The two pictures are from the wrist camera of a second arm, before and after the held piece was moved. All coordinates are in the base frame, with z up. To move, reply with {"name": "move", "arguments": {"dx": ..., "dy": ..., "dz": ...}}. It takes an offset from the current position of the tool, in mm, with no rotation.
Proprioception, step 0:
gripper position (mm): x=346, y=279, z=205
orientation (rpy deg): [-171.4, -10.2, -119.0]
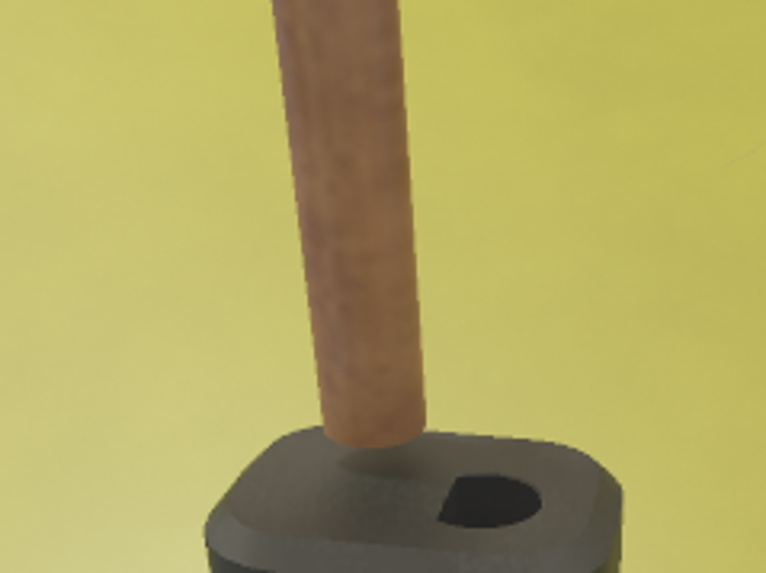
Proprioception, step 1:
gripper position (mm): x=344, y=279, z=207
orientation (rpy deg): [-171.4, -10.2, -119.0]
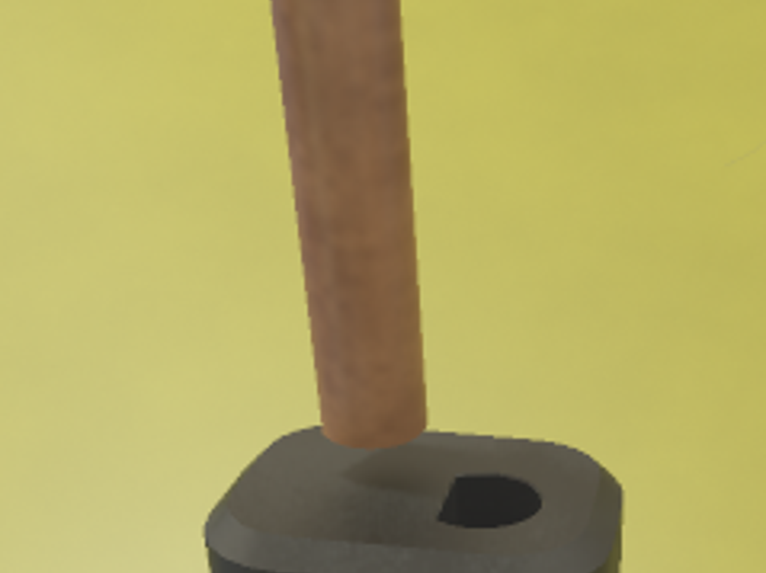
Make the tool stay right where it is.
{"name": "move", "arguments": {"dx": 0, "dy": 0, "dz": 0}}

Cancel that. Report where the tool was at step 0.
x=346, y=279, z=205
